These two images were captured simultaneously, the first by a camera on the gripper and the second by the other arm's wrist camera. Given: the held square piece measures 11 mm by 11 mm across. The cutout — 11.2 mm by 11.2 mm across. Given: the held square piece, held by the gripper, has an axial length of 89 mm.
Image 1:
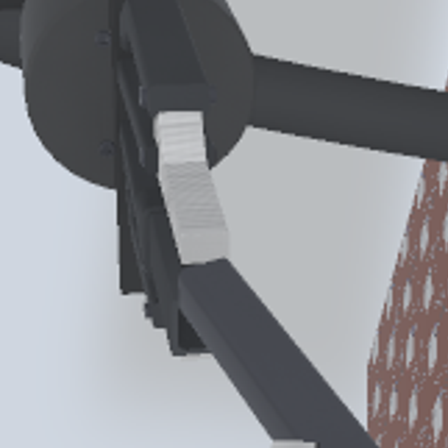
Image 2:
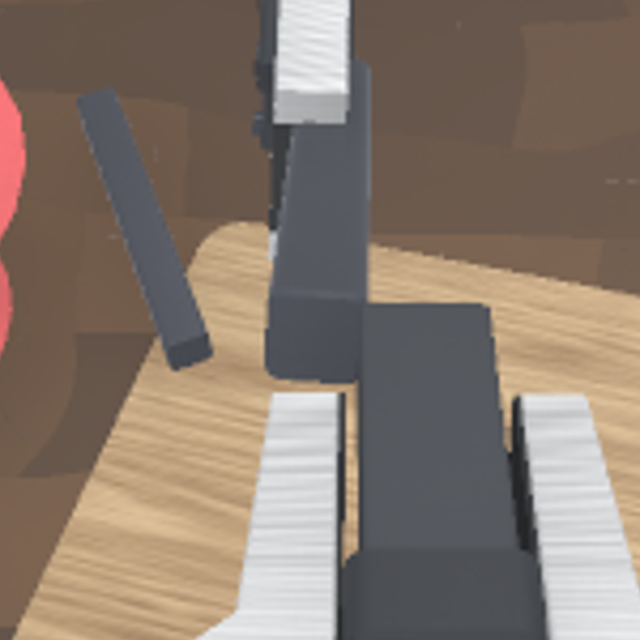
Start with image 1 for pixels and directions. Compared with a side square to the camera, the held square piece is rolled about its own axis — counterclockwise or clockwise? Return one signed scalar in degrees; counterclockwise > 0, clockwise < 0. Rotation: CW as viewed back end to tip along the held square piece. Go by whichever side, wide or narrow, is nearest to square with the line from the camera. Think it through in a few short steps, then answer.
Across its tip, its midline runs from (180, 290) to (227, 277)
Square to the camera, that would run from (183, 298) to (224, 269)
So it's rolled about 27° clockwise
=> -27
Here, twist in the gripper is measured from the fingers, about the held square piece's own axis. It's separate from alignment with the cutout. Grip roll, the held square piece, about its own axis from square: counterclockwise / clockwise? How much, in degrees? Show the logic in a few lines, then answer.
Across its tip, its midline runs from (180, 290) to (227, 277)
Square in the fingers, that would run from (180, 290) to (226, 277)
So it's rolled about 1° clockwise
=> 1° clockwise
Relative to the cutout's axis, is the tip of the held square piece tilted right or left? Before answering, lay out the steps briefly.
Tip at (204, 284)
30 mm back along its center line: (270, 372)
If it were straight, that would be at (232, 377)
The difference has a component of 38.5 px right
At about 5.73 px/mm, that's 38.5 / 5.73 = 6.7 mm
Its back end leans asin(6.7 / 30) = 13° that way, so its tip points left
=> left
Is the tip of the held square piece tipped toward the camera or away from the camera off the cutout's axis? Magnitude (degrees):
5° toward
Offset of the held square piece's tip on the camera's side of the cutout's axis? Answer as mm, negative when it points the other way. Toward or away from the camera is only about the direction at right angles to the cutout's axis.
11.2
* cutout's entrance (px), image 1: (205, 326)
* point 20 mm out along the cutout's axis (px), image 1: (222, 386)
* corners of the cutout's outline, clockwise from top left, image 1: (177, 305), (233, 300), (231, 345), (177, 351)
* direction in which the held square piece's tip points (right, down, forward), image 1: [-0.49, -0.50, 0.71]
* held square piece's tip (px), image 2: (315, 339)
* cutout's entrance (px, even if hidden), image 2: (422, 354)
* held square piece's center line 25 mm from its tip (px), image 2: (322, 248)
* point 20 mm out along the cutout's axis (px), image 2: (415, 243)
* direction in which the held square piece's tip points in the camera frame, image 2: [-0.02, 0.32, -0.95]
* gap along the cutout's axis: 1.8 mm
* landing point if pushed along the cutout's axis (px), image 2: (315, 349)
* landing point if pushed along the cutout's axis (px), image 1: (202, 279)
